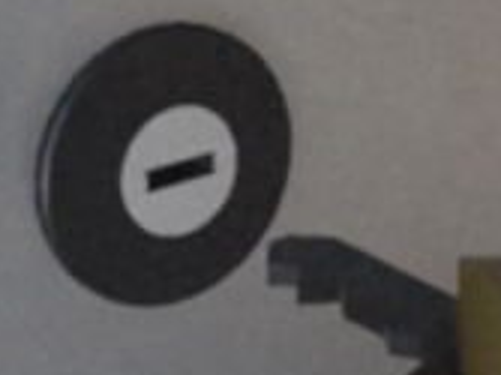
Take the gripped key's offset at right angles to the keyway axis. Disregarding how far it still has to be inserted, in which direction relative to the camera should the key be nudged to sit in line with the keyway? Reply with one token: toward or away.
away
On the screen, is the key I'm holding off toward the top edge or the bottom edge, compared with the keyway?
bottom
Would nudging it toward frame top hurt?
No
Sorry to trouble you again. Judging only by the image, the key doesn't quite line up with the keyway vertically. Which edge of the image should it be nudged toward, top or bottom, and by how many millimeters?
Top, 2.5 mm
